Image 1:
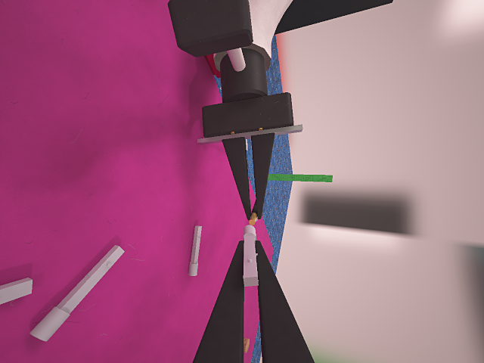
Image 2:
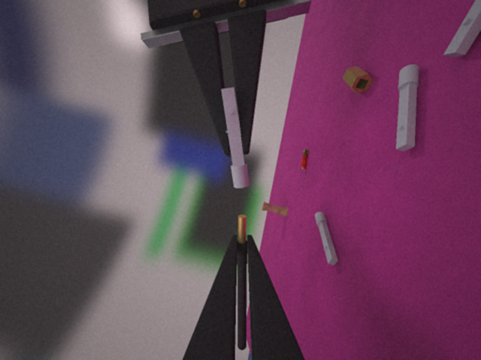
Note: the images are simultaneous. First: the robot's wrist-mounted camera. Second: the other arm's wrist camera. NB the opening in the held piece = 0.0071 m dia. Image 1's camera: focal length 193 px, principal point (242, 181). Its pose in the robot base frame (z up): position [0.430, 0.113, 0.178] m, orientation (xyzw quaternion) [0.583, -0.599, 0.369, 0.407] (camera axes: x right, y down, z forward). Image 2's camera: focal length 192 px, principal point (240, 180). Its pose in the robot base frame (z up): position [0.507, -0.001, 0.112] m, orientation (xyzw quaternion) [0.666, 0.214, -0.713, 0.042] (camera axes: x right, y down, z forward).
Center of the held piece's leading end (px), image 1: (249, 230)
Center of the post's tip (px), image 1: (252, 222)
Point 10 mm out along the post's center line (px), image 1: (250, 226)
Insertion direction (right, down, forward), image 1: [0.16, -0.19, 0.97]
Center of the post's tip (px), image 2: (242, 216)
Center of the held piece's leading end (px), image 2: (241, 186)
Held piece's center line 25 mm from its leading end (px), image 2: (237, 153)
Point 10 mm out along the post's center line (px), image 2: (242, 204)
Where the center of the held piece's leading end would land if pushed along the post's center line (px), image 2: (241, 217)
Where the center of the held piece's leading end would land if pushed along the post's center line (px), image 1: (252, 220)
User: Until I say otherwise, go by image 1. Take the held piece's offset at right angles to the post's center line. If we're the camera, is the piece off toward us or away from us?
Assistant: toward us
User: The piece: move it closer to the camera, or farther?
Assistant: Farther
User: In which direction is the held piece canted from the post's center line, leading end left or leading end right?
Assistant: Left
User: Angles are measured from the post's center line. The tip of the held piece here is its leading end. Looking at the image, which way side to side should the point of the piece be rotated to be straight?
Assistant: Right
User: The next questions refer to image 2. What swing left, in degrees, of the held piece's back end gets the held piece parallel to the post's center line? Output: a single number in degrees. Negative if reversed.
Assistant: -8
